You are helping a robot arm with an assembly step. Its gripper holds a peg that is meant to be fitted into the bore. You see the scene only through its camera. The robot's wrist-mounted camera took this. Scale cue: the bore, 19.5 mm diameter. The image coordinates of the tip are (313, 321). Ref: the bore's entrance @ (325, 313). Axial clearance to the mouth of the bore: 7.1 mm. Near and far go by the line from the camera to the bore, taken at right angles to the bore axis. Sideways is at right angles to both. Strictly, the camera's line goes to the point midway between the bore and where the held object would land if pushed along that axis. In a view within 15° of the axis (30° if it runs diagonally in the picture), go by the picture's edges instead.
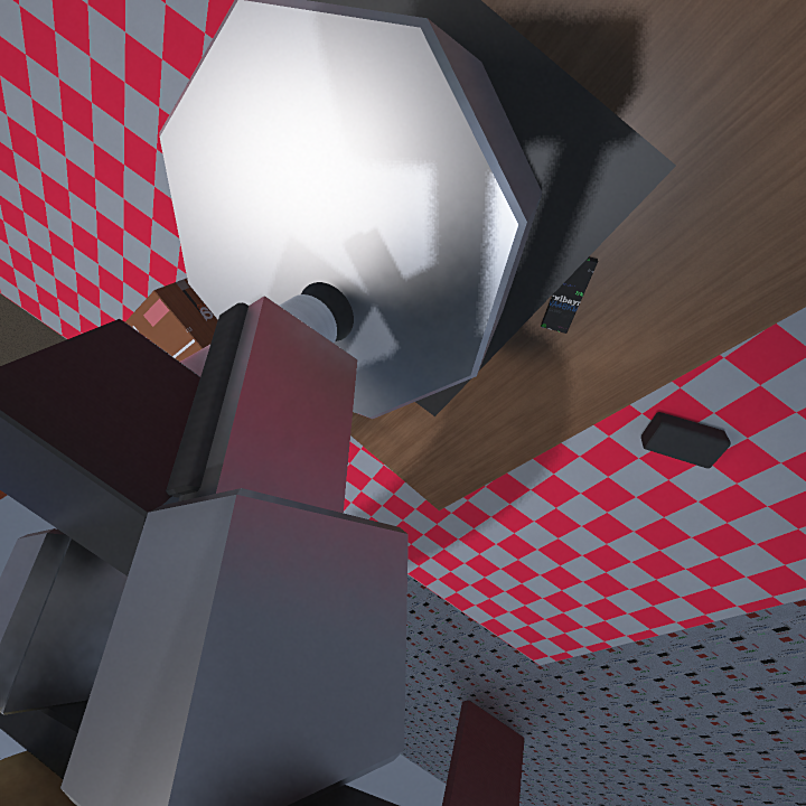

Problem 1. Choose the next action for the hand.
It's lined up and straight, so guide it straight in.
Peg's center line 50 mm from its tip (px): (184, 413)
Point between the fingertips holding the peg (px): (228, 374)
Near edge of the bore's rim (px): (346, 298)
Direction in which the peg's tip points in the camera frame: [0.34, -0.54, 0.77]
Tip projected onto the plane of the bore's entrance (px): (325, 313)
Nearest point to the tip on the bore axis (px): (314, 321)
